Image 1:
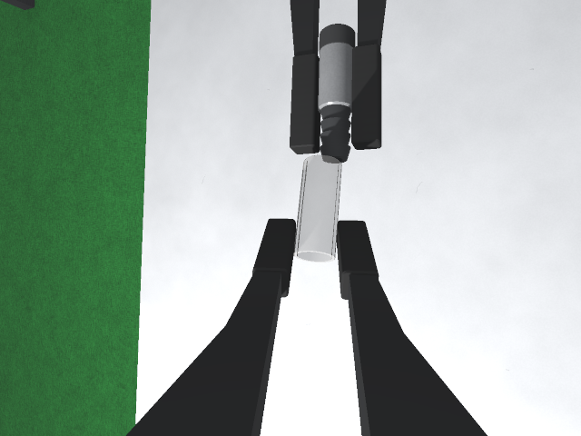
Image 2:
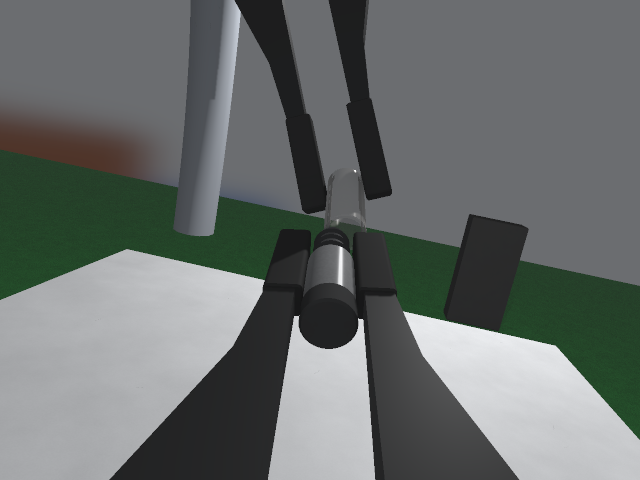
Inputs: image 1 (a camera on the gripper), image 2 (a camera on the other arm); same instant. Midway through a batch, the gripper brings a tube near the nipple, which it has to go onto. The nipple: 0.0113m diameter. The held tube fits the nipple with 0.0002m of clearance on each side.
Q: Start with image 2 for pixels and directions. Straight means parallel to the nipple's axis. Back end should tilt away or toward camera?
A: away
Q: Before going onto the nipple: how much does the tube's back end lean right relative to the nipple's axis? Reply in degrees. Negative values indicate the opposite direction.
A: 1
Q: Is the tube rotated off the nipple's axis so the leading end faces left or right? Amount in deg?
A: 1 degree left
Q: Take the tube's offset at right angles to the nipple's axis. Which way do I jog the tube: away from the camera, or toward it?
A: away
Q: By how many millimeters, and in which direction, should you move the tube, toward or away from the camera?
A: 1.4 mm away from the camera
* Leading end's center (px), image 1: [322, 164]
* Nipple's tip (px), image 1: [335, 159]
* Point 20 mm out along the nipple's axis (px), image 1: [333, 214]
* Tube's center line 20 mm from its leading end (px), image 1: [317, 215]
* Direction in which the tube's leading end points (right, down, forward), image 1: [0.10, -0.93, 0.34]
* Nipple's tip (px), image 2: [331, 239]
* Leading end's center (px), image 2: [344, 233]
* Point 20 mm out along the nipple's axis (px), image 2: [332, 217]
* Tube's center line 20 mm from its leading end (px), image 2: [345, 202]
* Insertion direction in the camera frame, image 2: [-0.03, 0.39, -0.92]
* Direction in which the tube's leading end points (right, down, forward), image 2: [-0.05, 0.56, -0.83]
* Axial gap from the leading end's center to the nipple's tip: 1.8 mm
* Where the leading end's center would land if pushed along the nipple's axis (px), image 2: [344, 235]
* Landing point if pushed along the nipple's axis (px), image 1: [322, 159]
